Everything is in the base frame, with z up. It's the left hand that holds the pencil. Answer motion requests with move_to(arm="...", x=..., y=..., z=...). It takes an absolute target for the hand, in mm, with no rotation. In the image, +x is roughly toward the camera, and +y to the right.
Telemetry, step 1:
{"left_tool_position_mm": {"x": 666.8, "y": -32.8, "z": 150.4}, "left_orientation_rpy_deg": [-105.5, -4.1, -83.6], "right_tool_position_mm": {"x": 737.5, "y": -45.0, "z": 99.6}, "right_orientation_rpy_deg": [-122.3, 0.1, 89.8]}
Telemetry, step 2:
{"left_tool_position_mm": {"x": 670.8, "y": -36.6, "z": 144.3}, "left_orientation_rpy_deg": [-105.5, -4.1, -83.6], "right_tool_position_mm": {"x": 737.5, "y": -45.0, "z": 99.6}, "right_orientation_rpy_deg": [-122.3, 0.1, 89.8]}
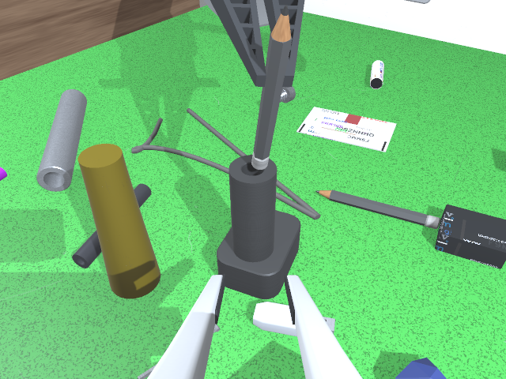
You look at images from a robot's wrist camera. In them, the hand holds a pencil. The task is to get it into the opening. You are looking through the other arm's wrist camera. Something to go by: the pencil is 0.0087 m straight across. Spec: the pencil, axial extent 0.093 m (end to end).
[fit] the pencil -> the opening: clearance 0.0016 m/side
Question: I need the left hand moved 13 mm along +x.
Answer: move_to(arm="left", x=683.8, y=-36.6, z=144.3)

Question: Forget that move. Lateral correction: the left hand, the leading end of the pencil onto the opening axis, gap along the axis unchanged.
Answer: move_to(arm="left", x=672.9, y=-40.2, z=144.3)
